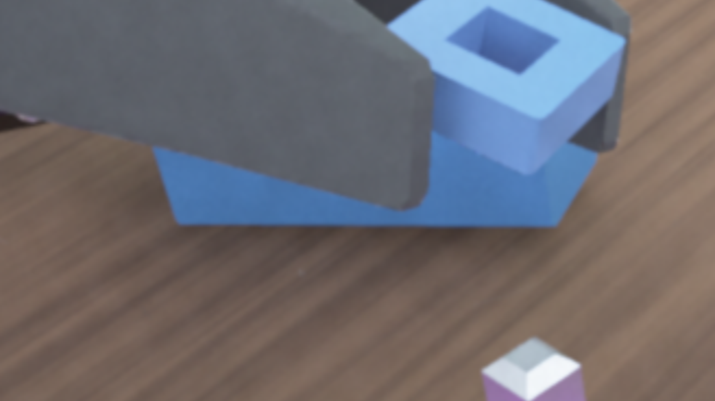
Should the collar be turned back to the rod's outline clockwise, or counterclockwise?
clockwise
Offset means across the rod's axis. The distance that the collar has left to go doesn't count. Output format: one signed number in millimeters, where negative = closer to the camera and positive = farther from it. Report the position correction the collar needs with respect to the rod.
-3.0
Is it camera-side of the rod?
No.
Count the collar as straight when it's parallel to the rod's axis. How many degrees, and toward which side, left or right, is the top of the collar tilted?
15 degrees, right
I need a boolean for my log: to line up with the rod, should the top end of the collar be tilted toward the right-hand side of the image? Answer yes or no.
no
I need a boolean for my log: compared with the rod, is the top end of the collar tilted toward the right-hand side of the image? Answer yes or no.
yes
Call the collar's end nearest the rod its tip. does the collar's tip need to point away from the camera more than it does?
no
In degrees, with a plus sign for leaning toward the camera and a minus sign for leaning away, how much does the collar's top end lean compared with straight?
+6°
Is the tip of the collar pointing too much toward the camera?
No
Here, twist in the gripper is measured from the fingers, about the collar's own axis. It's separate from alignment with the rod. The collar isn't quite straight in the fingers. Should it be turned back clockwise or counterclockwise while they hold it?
It should be turned back clockwise, 22 degrees.
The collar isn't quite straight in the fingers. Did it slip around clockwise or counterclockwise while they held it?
It slipped around counterclockwise, 22 degrees.
